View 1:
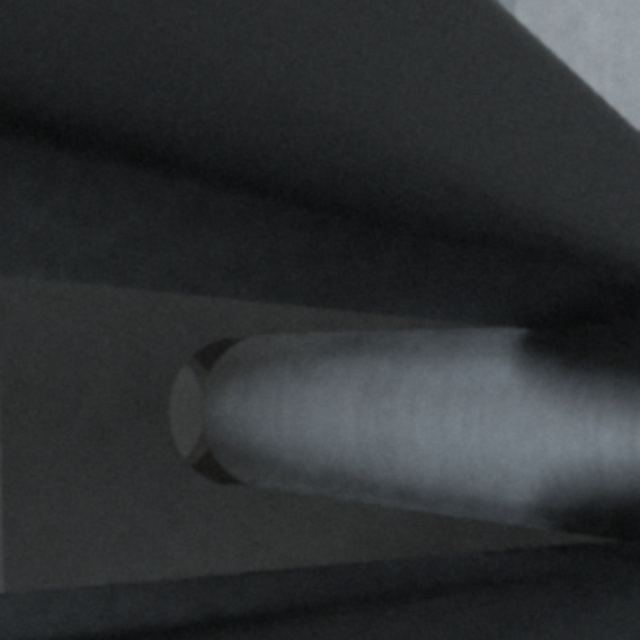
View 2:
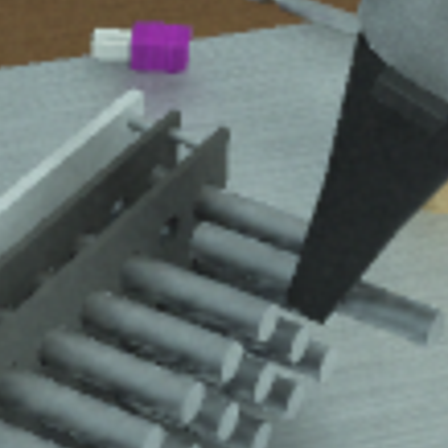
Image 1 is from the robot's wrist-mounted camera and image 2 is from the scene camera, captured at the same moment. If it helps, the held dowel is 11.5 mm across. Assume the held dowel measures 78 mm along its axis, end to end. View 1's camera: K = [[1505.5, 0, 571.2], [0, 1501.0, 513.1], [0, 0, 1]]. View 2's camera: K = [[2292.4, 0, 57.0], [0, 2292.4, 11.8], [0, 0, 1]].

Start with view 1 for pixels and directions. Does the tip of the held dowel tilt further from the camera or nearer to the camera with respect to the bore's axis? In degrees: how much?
0°

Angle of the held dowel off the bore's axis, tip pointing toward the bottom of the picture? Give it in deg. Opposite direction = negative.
-1

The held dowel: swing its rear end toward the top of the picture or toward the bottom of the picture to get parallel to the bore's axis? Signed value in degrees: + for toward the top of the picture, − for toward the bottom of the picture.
+1

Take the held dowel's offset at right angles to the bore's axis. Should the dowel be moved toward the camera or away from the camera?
away from the camera

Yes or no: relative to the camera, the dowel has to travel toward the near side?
No

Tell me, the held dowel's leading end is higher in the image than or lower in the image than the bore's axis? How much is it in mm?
0.2 mm higher

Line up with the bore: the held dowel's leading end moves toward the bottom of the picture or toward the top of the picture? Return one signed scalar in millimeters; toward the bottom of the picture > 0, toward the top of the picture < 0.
+0.2
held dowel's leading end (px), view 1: x=272, y=411
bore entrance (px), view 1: x=241, y=412
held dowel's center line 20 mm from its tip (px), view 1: x=414, y=419
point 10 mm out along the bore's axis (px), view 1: x=298, y=414
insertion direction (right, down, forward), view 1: [-0.61, -0.06, 0.79]
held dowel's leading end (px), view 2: x=199, y=239
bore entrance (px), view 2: x=168, y=235
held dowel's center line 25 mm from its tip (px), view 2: x=272, y=267
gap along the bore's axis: 10.7 mm
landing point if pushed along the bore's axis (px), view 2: x=169, y=228
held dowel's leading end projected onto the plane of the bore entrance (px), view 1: x=212, y=409

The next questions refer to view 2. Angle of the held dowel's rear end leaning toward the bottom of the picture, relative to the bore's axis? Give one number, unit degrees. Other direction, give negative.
+1

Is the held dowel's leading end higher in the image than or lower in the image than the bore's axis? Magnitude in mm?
2.1 mm higher

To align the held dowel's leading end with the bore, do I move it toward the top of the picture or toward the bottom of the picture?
down
